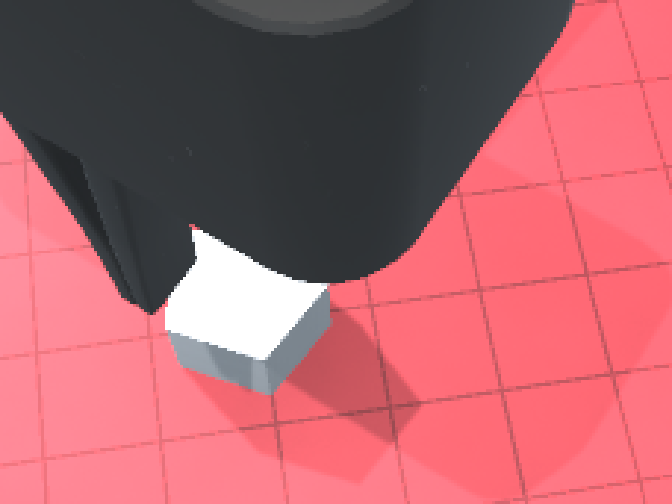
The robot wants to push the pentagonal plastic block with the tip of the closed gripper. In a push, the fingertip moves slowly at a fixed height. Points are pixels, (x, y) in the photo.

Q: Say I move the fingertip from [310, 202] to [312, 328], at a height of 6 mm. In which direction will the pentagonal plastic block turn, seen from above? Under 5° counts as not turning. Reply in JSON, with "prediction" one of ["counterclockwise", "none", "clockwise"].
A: {"prediction": "clockwise"}
